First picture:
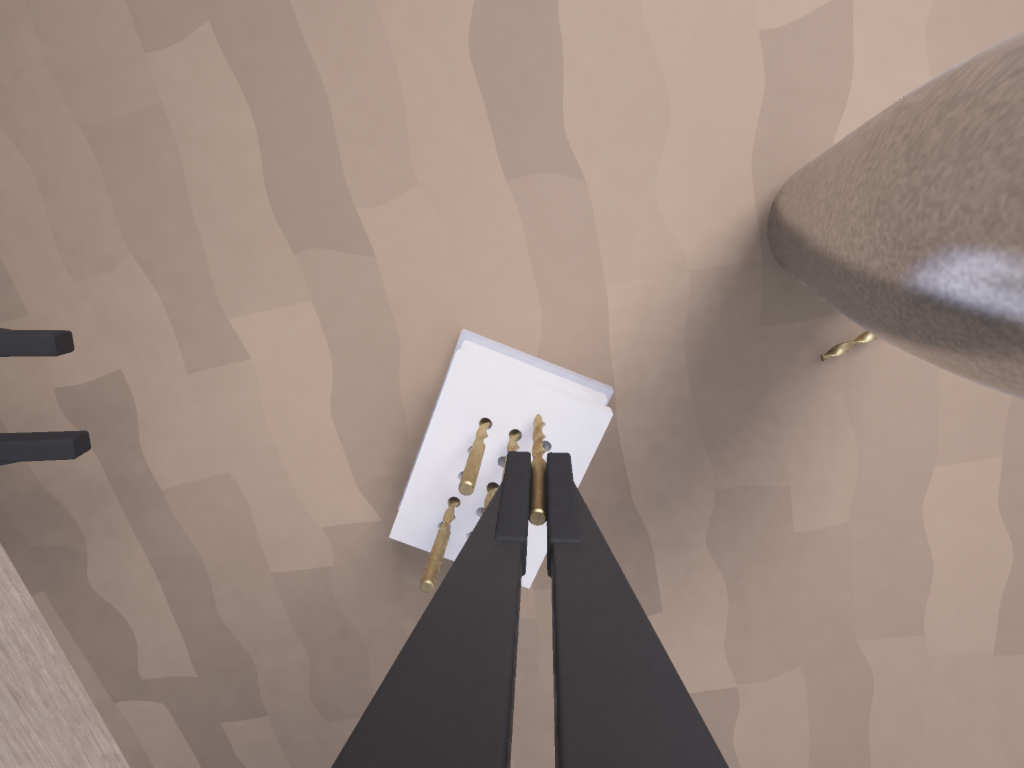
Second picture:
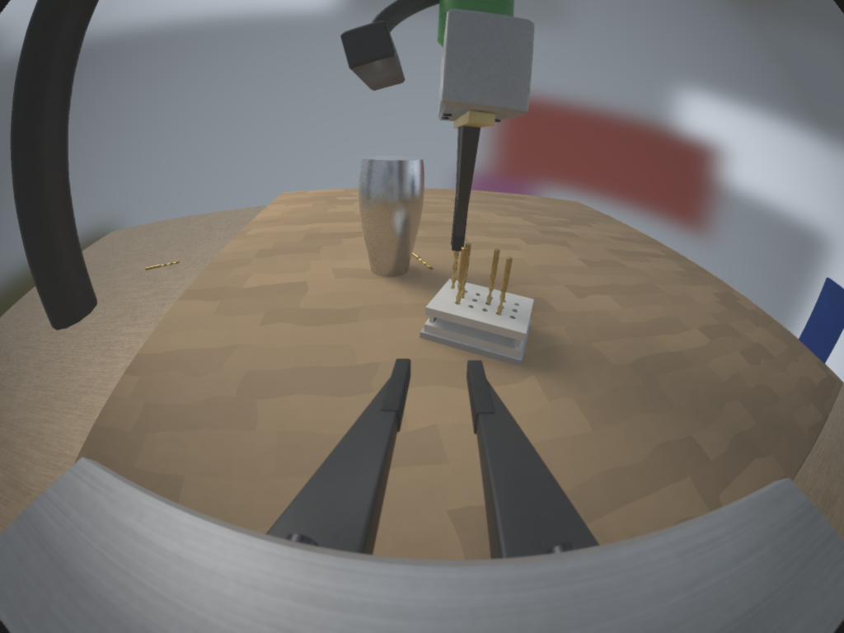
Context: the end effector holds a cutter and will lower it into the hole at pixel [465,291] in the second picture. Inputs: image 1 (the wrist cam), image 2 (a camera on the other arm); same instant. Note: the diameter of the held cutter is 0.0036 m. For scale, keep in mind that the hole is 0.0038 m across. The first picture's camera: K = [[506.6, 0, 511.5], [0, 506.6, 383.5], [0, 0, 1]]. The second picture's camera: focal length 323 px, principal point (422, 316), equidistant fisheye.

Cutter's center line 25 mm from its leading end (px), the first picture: (538, 456)
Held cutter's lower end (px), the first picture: (539, 419)
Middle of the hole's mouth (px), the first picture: (544, 446)
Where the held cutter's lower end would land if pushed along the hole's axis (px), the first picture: (539, 416)
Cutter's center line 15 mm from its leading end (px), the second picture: (454, 268)
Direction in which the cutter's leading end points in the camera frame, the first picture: [0.06, -0.29, 0.95]
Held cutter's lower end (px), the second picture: (452, 288)
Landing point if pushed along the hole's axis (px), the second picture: (452, 291)

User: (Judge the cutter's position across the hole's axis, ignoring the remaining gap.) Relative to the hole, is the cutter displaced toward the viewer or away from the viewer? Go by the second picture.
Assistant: Toward the viewer

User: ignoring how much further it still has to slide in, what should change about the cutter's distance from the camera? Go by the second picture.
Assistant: make it farther
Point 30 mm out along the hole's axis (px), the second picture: (470, 252)
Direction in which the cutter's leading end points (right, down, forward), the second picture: [-0.06, 0.85, 0.53]

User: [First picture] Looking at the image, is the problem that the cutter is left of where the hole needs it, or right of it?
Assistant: It's left of it.
